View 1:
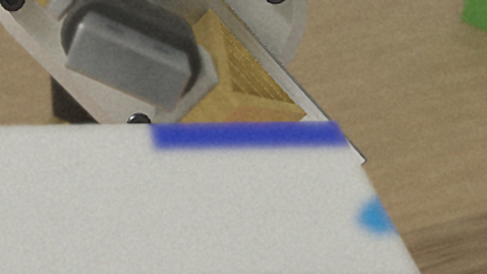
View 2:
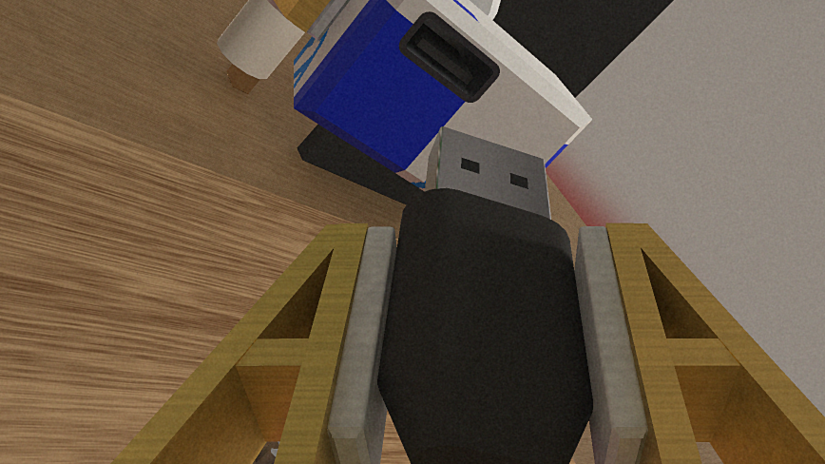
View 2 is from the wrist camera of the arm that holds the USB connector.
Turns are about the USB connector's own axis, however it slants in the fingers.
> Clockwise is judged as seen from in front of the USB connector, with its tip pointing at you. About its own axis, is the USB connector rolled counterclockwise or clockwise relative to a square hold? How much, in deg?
Counterclockwise, 21°
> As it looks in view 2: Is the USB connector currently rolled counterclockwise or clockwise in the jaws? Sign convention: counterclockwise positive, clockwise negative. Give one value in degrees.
-21
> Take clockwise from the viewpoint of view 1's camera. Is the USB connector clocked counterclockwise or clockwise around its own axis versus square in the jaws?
Counterclockwise
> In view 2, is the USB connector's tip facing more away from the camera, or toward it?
Away
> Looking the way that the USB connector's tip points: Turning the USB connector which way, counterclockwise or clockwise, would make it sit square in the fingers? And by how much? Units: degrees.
Counterclockwise, 21°
